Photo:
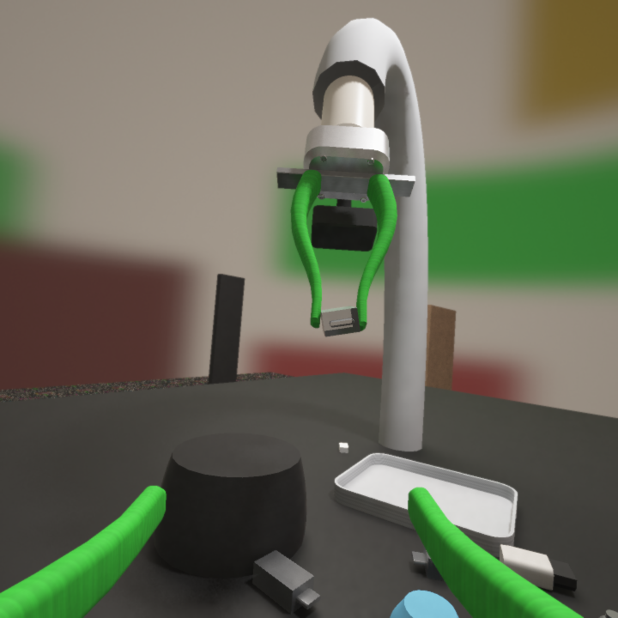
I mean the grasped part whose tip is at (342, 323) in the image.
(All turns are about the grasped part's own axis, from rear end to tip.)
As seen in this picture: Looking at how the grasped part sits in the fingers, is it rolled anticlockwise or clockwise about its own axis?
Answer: Anticlockwise
